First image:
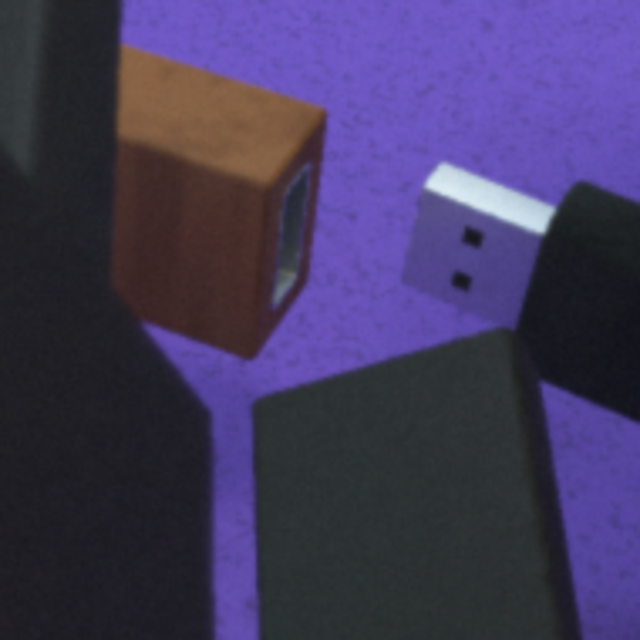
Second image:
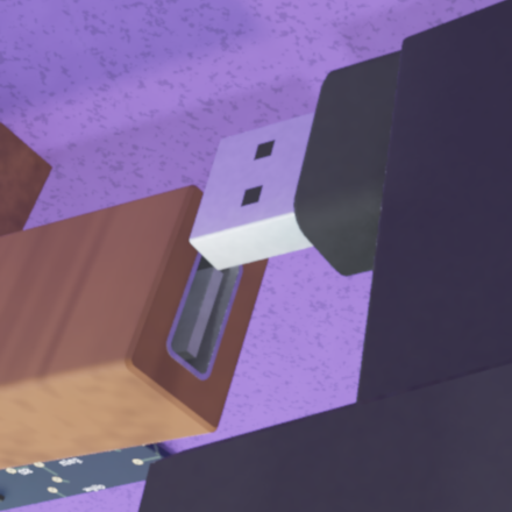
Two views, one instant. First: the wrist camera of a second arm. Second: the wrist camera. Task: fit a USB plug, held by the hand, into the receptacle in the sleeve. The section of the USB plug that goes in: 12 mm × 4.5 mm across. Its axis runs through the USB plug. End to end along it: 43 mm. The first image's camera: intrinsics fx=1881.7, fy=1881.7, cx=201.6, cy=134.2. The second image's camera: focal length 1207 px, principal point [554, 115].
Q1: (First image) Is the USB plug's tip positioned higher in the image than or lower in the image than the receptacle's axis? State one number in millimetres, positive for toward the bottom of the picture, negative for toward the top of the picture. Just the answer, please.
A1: -5.0
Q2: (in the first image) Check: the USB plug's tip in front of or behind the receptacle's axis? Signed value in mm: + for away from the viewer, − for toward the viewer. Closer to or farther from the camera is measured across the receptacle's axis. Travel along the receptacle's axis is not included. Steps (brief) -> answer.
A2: The first image: leading end at [419, 222], receptacle at [290, 236]
The second image: leading end at [218, 203], receptacle at [206, 304]
Let g be the gap along the axis, d the offset away from the first image's camera, and s the offset downward in the first image
s ≈ -5.0 mm
In the first image it looks 10.9 mm out along the axis: 0.97 g + 0.26 d = 10.9
In the second image it looks -8.6 mm across the axis (down is positive): -0.99 d - 0.17 s = -8.6
Solving: g = 8.7 mm, d = 9.5 mm
Answer: 9.5
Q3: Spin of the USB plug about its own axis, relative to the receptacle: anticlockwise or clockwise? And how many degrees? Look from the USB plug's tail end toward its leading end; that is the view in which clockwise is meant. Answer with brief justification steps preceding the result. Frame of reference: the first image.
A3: Across its leading end, its midline runs from [408, 270] to [431, 172]
Matched to the receptacle, that would run from [408, 270] to [431, 172]
So it's rolled about 0°
Answer: 0°
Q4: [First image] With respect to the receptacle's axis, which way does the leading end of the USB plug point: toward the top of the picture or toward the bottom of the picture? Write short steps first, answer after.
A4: Leading end at [419, 222]
20 mm back along its center line: [623, 307]
If it were straight, that would be at [629, 292]
The difference has a component of 16.5 px toward the bottom of the picture
At about 11.18 px/mm, that's 16.5 / 11.18 = 1.5 mm
Its tail end leans asin(1.5 / 20) = 4° that way, so its leading end points toward the top of the picture
Answer: up
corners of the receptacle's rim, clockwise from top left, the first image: [308, 164], [296, 274], [273, 307], [285, 196]
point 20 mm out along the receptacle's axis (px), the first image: [503, 309]
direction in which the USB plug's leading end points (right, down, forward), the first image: [-0.88, -0.37, 0.32]
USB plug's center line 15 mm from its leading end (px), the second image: [365, 163]
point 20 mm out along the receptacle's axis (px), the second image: [382, 265]
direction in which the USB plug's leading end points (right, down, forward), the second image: [-0.92, 0.25, 0.30]
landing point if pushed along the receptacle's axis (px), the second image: [142, 222]
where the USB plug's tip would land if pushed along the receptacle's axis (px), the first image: [333, 194]
